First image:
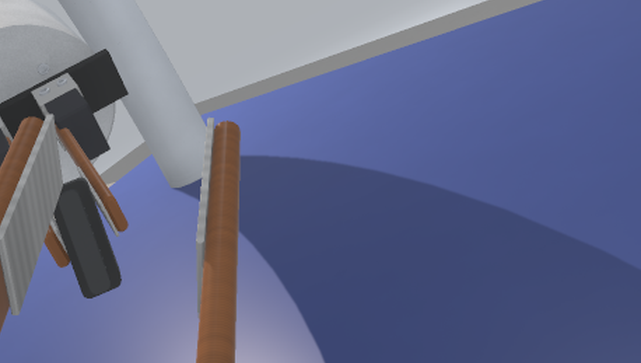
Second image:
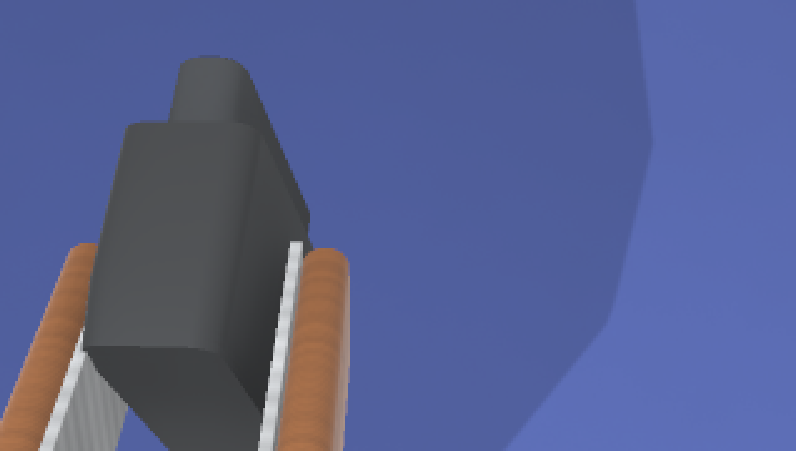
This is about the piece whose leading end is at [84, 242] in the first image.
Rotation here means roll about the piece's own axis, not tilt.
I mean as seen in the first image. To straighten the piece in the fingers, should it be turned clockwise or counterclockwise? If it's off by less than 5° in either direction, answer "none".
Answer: Counterclockwise
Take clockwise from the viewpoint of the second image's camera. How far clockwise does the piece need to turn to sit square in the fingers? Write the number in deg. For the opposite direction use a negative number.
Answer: 8.8
